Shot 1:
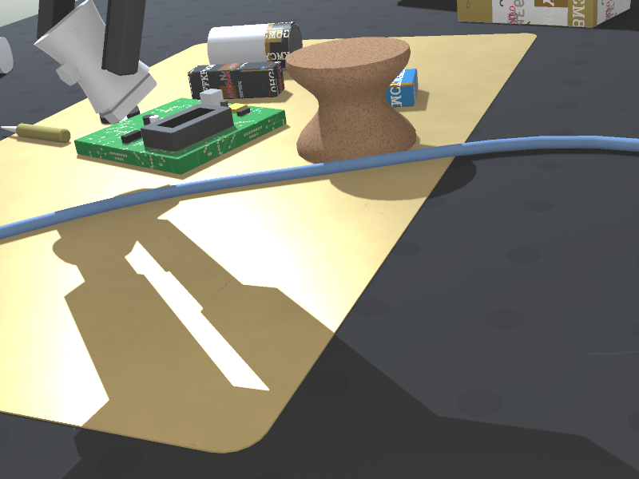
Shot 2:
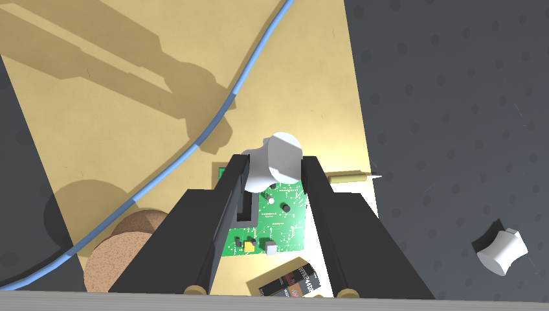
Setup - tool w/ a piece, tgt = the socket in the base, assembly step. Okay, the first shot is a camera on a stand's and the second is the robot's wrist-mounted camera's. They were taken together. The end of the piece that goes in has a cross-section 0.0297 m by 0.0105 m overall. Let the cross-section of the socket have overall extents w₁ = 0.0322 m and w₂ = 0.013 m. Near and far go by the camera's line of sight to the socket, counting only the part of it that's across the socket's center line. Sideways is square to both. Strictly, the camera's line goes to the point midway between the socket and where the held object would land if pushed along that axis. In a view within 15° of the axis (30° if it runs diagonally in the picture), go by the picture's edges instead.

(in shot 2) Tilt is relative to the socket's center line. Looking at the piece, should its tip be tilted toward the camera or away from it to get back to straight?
toward

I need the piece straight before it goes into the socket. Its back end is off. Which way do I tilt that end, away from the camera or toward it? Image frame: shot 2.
Away from the camera.

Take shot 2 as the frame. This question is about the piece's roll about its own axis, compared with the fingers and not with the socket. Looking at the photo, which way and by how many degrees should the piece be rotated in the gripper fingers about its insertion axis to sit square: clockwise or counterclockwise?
clockwise, 3°

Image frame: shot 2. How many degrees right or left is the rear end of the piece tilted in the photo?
28° right.

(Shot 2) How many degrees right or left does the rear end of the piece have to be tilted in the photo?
28° left.

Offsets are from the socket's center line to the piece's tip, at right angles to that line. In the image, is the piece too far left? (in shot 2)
No

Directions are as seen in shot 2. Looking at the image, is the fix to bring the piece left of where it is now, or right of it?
The fix is to bring it left.

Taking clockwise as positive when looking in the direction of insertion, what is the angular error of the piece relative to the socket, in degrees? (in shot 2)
5°

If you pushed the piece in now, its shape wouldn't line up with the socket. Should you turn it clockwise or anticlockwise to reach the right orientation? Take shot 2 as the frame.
Turn it anticlockwise.

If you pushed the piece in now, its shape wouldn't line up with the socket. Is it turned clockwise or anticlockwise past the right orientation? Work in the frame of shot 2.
It's turned clockwise past it.

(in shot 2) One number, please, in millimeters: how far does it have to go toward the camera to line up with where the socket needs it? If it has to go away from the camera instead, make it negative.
-26 mm
